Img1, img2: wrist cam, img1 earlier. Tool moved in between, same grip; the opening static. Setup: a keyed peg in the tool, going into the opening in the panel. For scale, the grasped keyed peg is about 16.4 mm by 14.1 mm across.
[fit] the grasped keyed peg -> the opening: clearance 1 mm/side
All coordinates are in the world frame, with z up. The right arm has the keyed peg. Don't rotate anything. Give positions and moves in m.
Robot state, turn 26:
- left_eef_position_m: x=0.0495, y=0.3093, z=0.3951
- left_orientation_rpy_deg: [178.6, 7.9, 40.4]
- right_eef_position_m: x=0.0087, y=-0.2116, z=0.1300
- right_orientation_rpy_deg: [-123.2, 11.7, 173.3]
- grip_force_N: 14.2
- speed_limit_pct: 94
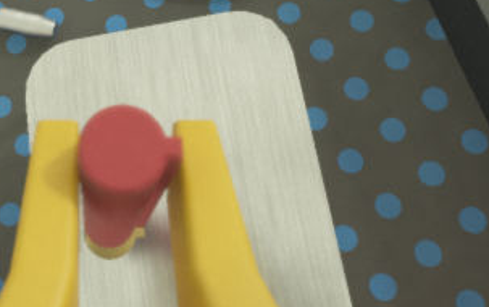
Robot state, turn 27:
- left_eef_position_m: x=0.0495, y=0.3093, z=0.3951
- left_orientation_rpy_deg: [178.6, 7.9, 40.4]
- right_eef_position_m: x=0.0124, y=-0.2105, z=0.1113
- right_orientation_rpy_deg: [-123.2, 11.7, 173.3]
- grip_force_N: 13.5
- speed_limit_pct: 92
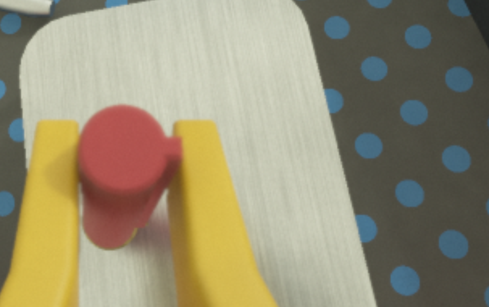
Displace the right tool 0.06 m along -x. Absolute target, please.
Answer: x=-0.0476, y=-0.2105, z=0.1113
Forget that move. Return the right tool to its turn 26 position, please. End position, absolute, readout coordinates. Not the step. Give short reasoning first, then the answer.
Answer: Now at x=0.0124, y=-0.2105, z=0.1113
Move by x=-0.0037, y=-0.0011, z=0.0187
x: 0.0124 - 0.0037 = 0.0087
y: -0.2105 - 0.0011 = -0.2116
z: 0.1113 + 0.0187 = 0.1300
Answer: x=0.0087, y=-0.2116, z=0.1300
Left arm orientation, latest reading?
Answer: [178.6, 7.9, 40.4]
